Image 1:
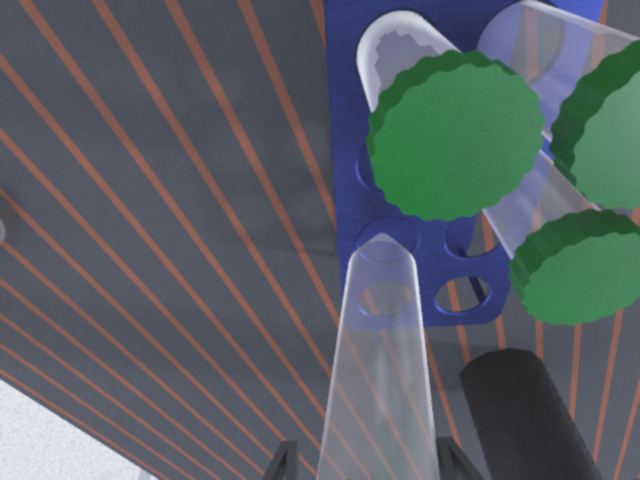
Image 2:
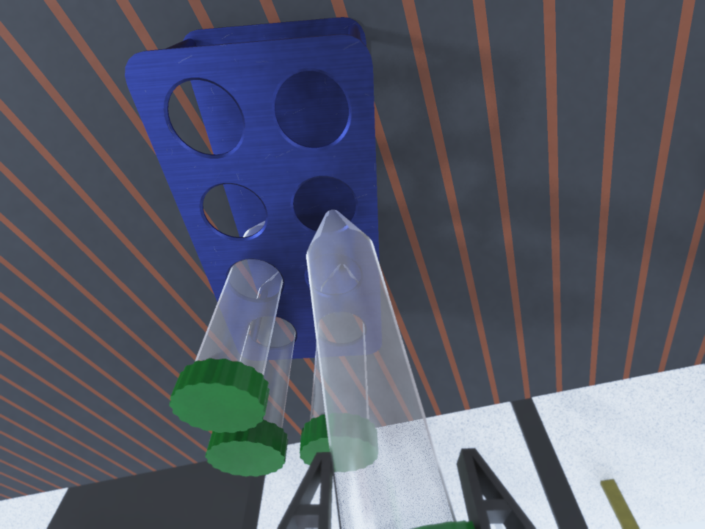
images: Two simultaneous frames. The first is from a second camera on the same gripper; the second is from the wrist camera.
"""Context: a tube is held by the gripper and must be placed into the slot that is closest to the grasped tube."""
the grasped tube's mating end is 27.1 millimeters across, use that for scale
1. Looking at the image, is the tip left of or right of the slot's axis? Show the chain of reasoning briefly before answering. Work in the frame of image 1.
Tip at (382, 239), slot at (388, 242)
Gap along the axis ≈ 2.0 mm
Pushed straight in, it lands at (381, 236)
Its miss has a component of 5.5 px left
Scale that way ≈ 2.19 px/mm
Offset = 5.5 / 2.19 = 2.5 mm
Final answer: left

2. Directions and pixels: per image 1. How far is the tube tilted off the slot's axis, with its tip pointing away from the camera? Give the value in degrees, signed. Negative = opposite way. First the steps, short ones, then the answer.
Tip at (382, 239)
50 mm back along its center line: (380, 311)
If it were straight, that would be at (401, 327)
The difference has a component of 16.6 px closer to the camera
At about 1.83 px/mm, that's 16.6 / 1.83 = 9.1 mm
Its tail end leans asin(9.1 / 50) = 10° that way, so its tip points farther from the camera
Final answer: 10

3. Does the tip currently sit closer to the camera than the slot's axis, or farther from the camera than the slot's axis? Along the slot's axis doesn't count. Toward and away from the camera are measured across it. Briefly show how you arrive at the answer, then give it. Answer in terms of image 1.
Image 1: tip at (382, 239), slot at (388, 242)
Image 2: tip at (332, 215), slot at (324, 207)
Let g be the gap along the axis, d the offset away from image 1's camera, and s the offset to the right in image 1
s ≈ -2.5 mm
In image 1 it looks -1.8 mm out along the axis: 0.65 g + 0.76 d + 0.01 s = -1.8
In image 2 it looks 3.3 mm out along the axis: 0.5 g - 0.8 d + 0.34 s = 3.3
Solving: g = 1.9 mm, d = -4.0 mm
Final answer: closer
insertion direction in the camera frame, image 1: [-0.01, -0.63, 0.78]
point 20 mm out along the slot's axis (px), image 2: (322, 232)
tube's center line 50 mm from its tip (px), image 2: (351, 306)
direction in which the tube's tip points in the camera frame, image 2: [-0.17, -0.72, 0.67]
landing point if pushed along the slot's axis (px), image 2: (332, 213)
